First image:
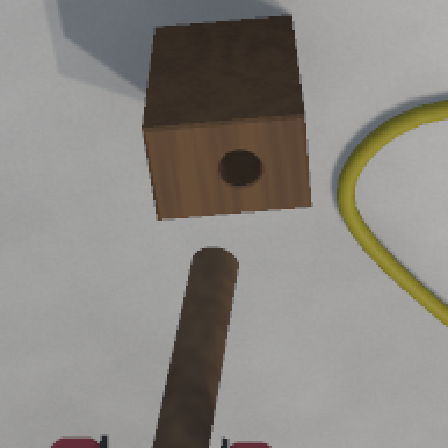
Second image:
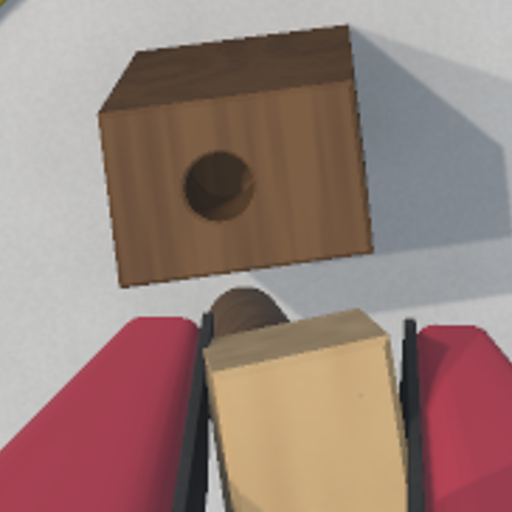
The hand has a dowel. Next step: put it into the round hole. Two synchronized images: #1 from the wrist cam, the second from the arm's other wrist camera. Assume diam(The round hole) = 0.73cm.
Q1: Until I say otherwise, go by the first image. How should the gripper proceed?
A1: Swing the dowel's back end 8° to the right and 10° nearer to the camera, pivoting on its tip. Shift the dowel 3.8 mm to the right and 4.7 mm further from the camera. Then slide it straight in.
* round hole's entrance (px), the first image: [239, 169]
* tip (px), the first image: [215, 260]
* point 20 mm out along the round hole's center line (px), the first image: [241, 239]
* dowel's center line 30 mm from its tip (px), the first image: [181, 444]
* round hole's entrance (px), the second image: [219, 188]
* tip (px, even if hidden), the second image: [243, 324]
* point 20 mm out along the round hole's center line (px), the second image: [206, 239]
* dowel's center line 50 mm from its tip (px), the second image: [312, 438]
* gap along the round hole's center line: 31.2 mm
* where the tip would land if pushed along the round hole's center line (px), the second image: [256, 230]
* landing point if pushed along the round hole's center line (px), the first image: [217, 145]
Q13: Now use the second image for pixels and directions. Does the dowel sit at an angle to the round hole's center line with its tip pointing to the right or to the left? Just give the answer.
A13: left
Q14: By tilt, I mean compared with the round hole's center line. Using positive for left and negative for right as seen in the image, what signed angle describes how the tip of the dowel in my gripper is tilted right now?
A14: 7°
